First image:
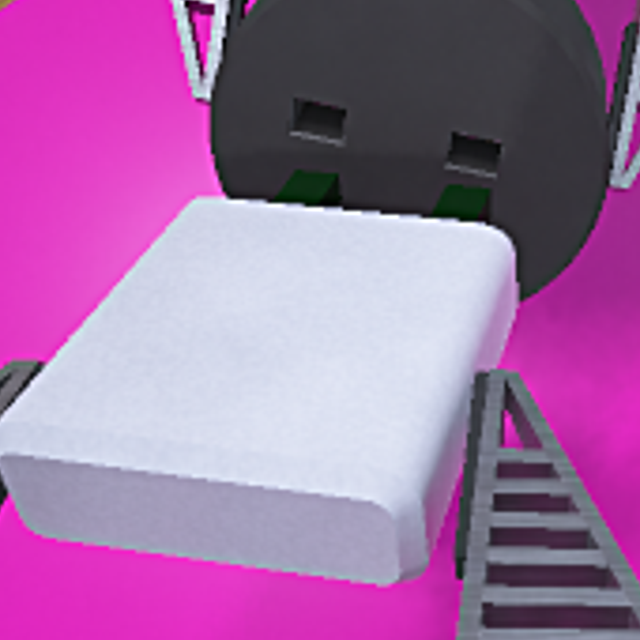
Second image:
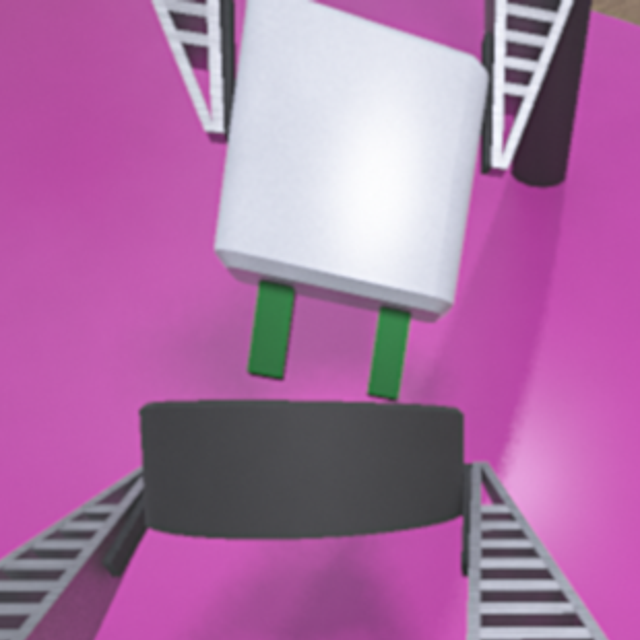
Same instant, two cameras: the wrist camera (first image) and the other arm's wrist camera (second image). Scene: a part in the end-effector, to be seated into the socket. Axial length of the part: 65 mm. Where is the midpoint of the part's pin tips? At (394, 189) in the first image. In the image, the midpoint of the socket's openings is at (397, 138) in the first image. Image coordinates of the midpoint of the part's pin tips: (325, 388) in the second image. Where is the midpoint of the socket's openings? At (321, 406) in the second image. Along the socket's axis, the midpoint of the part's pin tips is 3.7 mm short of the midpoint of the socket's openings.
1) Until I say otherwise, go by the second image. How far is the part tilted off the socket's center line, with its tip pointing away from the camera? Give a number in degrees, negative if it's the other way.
0

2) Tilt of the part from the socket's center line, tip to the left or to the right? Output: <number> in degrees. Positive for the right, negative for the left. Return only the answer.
-9

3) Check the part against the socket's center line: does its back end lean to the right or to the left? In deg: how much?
9° right

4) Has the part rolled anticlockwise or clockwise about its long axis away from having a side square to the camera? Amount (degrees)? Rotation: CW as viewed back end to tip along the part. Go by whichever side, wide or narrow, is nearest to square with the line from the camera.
4° clockwise

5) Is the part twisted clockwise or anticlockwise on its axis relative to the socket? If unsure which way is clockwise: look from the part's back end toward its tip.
Anticlockwise

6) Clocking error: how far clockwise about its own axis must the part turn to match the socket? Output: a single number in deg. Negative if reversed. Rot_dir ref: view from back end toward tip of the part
12

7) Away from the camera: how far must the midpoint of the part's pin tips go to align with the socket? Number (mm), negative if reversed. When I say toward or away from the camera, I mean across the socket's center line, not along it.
-6

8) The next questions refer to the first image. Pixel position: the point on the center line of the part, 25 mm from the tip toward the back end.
(337, 287)

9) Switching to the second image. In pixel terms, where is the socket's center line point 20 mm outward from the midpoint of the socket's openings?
(318, 295)

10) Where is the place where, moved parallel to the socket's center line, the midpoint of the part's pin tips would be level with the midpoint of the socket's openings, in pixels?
(325, 407)

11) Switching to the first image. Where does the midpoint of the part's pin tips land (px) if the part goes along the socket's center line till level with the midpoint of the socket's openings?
(397, 177)
